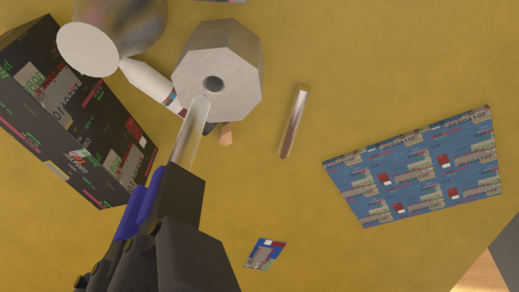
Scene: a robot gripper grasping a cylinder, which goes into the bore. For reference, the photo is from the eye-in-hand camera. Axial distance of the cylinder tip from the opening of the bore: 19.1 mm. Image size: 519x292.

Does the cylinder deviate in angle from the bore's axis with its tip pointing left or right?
Right
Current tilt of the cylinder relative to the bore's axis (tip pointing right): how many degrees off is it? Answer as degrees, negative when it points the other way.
2
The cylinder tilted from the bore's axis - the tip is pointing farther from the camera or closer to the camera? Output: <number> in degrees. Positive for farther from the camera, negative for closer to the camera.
-1
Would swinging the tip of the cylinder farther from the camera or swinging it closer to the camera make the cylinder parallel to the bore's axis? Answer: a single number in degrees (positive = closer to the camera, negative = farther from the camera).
-1
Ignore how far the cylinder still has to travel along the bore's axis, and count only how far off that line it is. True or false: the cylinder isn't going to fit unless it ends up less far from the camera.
False
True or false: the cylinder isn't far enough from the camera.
True
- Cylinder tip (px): (203, 96)
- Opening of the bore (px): (213, 85)
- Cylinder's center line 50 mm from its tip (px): (181, 159)
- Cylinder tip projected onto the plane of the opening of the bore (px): (208, 78)
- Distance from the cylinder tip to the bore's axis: 5 mm
